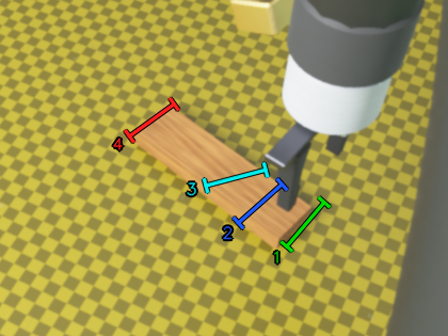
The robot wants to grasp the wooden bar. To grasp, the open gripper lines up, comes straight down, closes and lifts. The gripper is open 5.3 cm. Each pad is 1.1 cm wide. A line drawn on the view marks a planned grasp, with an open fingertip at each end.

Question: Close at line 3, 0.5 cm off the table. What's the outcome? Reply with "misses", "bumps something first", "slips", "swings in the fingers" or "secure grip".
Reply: bumps something first
